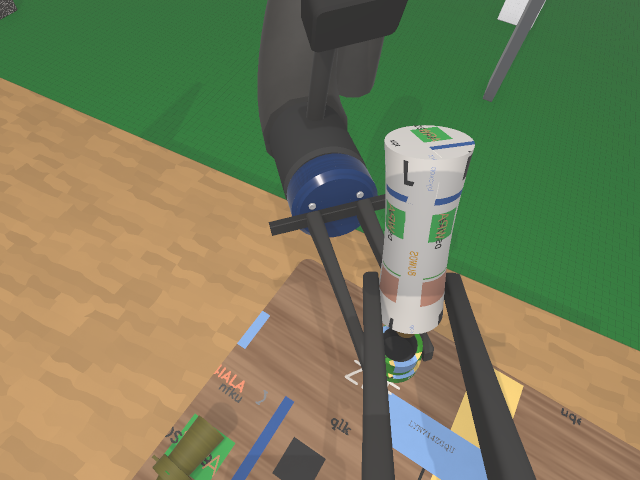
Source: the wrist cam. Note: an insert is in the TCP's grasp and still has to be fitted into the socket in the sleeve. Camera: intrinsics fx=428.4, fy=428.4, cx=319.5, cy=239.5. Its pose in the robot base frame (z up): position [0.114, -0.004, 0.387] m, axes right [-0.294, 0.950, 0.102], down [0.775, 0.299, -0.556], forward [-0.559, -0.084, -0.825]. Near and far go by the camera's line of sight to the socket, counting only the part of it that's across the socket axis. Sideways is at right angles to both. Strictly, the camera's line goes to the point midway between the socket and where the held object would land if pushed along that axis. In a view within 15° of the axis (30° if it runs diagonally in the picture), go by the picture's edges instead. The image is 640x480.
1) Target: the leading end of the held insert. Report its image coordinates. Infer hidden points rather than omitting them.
(405, 331)

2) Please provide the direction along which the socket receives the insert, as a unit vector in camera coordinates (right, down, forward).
[0.05, 0.54, 0.84]

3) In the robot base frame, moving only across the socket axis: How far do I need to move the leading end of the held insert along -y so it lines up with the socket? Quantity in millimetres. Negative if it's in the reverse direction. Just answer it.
0.8

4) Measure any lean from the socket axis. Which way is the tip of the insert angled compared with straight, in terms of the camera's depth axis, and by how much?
Toward the camera, 21°

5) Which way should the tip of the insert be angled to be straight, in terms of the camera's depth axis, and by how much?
Away from the camera, 21°

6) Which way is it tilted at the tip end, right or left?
right

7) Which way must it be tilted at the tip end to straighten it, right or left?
left

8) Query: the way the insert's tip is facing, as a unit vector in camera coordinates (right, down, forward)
[0.03, 0.82, 0.58]

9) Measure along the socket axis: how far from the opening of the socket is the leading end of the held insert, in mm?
26.6 mm

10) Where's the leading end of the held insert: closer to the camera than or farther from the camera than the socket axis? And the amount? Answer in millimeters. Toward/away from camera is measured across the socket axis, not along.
3.5 mm closer

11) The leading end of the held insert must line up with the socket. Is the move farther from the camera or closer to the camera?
farther

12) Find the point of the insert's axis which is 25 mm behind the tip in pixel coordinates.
(410, 287)

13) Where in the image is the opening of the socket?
(399, 343)

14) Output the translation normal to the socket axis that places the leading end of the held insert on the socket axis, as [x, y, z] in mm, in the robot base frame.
[-3.6, -0.8, 0.1]

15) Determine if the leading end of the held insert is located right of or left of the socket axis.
right

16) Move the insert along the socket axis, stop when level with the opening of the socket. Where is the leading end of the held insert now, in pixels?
(399, 351)

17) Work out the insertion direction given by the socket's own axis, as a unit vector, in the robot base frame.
[-0.07, 0.14, -0.99]

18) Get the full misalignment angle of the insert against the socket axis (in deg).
22
